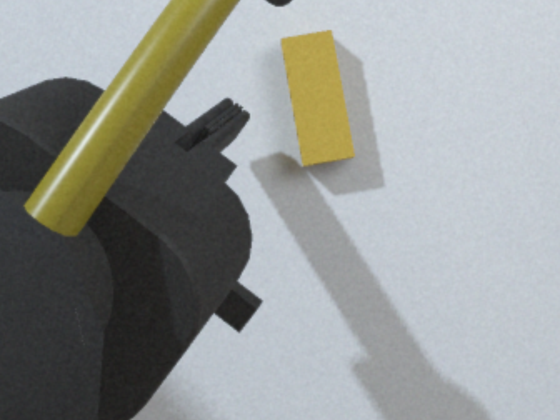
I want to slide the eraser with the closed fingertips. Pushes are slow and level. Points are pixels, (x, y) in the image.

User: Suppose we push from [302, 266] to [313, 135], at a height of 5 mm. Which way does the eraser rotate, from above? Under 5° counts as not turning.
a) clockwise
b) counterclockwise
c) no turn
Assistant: c
